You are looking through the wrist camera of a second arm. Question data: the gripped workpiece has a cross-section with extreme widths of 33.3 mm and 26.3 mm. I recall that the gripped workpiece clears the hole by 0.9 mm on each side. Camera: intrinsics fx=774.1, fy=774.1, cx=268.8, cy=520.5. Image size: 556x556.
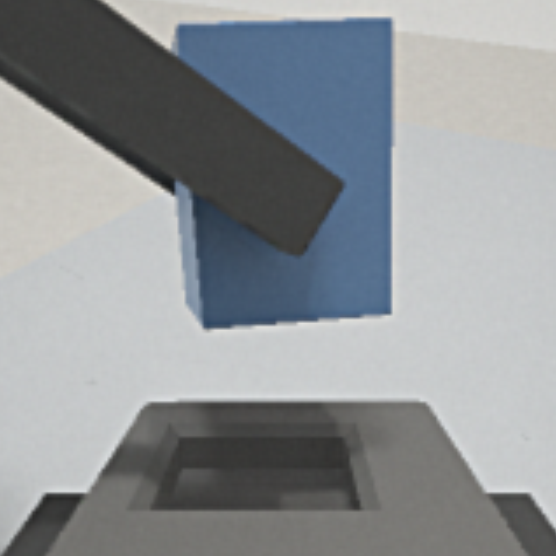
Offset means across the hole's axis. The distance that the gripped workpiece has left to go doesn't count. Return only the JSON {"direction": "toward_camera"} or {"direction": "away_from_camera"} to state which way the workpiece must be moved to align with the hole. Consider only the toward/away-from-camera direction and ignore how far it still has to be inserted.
{"direction": "toward_camera"}

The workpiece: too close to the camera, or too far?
Too far

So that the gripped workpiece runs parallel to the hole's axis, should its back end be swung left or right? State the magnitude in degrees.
right, 2.8°

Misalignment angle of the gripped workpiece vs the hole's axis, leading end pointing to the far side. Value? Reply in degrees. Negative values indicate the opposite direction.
-1.6

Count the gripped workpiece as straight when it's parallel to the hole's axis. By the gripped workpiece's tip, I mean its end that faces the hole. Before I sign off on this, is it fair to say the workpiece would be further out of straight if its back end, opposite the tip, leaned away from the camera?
Yes

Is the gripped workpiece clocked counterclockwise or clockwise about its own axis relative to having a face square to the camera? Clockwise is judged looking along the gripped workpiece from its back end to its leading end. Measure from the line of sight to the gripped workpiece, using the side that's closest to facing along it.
counterclockwise

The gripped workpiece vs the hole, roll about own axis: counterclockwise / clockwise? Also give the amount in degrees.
counterclockwise, 10.8°

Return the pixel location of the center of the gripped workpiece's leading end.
[277, 309]

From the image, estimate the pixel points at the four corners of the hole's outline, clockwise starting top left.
[179, 426], [344, 425], [364, 503], [144, 503]

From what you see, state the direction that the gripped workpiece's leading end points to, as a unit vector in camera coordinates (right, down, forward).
[0.06, 0.93, 0.37]

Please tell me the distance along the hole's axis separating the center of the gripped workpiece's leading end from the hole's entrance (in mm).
19.6 mm

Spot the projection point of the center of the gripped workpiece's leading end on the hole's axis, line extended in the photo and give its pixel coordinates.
[256, 325]

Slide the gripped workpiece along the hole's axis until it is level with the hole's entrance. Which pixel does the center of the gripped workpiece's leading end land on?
[277, 431]
